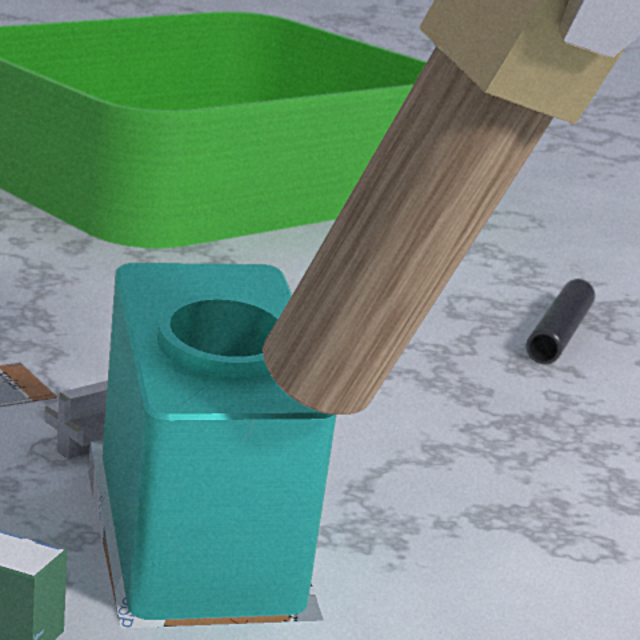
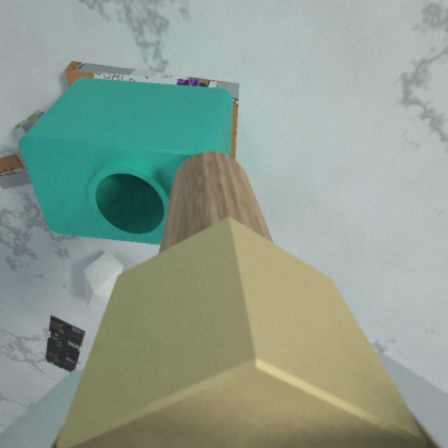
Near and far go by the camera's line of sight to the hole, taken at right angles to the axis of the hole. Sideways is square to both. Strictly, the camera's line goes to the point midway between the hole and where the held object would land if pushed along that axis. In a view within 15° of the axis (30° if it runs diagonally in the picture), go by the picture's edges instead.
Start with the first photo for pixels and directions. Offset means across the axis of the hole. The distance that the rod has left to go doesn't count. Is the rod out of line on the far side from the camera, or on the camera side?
On the camera side, 29.7 mm.

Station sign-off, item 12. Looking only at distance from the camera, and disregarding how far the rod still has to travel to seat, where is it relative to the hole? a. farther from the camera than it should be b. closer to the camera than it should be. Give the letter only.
b

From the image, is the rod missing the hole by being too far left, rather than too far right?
No

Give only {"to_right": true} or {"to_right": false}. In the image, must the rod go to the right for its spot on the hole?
{"to_right": false}

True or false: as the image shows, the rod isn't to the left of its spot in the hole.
True

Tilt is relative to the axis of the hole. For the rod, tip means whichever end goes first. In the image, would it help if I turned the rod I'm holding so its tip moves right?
Yes

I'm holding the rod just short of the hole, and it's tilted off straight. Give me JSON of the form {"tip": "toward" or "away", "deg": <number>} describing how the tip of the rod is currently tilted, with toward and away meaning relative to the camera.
{"tip": "away", "deg": 6}

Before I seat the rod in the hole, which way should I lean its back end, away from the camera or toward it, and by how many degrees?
Away from the camera, by 6 degrees.
